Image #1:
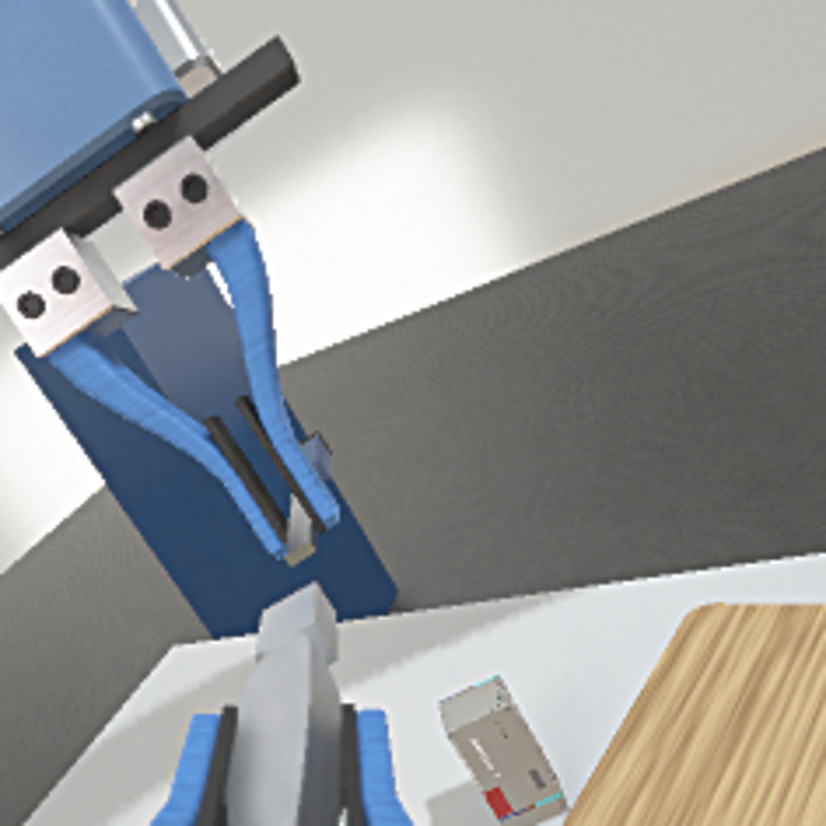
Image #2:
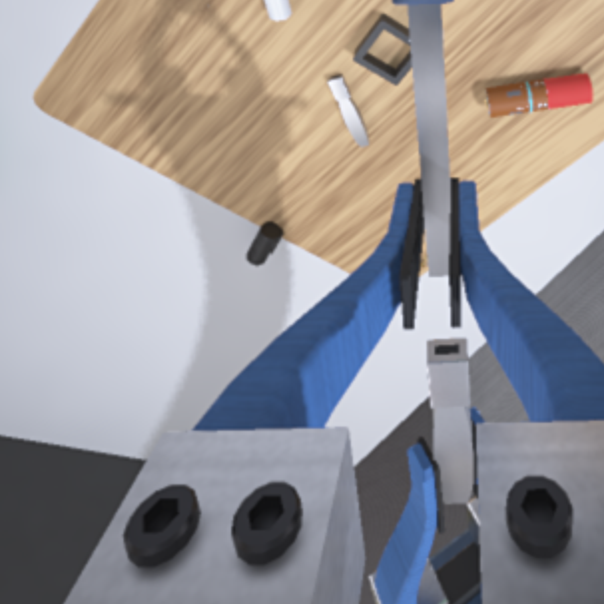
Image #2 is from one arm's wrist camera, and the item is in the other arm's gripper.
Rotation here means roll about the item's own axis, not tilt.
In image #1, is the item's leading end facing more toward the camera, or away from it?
away
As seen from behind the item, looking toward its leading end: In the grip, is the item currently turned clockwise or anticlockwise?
anticlockwise
